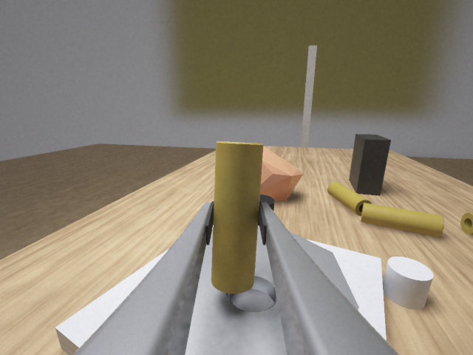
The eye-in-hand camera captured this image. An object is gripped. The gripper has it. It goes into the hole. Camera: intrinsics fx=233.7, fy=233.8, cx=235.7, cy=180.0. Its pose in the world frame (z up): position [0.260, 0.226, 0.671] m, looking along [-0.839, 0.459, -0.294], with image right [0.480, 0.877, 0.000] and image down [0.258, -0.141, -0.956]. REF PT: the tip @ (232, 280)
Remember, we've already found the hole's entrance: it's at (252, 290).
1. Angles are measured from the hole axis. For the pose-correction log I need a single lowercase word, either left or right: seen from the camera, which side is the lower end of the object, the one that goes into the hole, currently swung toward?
left
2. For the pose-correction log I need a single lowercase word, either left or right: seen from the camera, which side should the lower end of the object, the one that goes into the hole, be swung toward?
right
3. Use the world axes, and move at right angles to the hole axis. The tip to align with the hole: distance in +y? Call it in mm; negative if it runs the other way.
12.4
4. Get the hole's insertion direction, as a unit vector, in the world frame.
[0.00, 0.00, -1.00]
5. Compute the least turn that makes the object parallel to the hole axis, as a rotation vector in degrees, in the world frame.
[6, 6, 0]
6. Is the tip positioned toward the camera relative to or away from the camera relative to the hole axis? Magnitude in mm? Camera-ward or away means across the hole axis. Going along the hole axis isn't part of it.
toward, 6.4 mm
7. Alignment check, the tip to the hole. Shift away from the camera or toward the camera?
away
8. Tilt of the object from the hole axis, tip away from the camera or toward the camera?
toward
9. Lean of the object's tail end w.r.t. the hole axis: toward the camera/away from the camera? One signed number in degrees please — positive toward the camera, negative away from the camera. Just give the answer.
-8
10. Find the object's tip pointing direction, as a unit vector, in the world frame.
[0.10, -0.11, -0.99]
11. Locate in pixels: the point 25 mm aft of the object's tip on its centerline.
(235, 234)
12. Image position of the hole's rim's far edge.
(251, 273)
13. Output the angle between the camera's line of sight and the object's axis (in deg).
58°
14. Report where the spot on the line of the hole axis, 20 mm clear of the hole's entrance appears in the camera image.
(253, 259)
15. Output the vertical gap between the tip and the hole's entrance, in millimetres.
11.9 mm
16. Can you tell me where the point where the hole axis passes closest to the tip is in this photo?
(252, 272)
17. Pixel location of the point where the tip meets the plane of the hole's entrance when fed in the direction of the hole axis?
(232, 298)
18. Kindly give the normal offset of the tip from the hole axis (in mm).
12.4 mm
